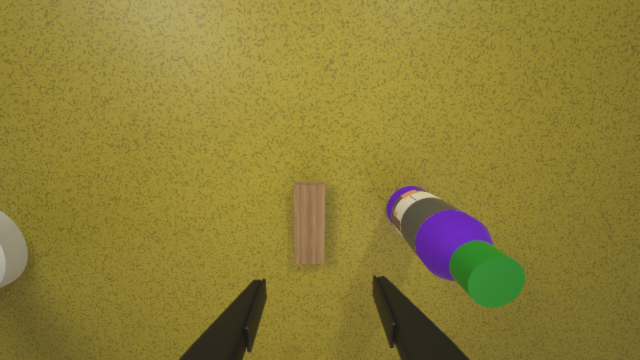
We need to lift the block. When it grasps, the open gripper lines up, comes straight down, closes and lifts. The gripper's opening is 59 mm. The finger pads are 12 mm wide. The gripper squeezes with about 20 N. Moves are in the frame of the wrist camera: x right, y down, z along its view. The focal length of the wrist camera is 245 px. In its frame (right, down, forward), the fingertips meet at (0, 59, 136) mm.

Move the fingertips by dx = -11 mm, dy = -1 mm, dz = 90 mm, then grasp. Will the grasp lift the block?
Yes.

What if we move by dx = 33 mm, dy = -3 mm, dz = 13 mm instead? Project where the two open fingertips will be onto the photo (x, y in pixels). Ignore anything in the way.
(325, 273) and (421, 270)

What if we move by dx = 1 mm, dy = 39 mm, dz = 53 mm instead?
(282, 308) and (358, 305)

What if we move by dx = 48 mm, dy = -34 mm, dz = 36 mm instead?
(346, 216) and (430, 214)

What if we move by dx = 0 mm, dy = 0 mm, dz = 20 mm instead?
(273, 274) and (365, 271)

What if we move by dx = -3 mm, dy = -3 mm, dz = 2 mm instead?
(261, 280) and (365, 277)

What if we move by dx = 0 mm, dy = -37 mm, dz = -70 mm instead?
(208, 264) and (428, 258)

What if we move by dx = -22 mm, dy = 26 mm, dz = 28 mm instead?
(243, 308) and (331, 306)

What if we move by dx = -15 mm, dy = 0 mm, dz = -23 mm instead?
(224, 309) and (351, 306)
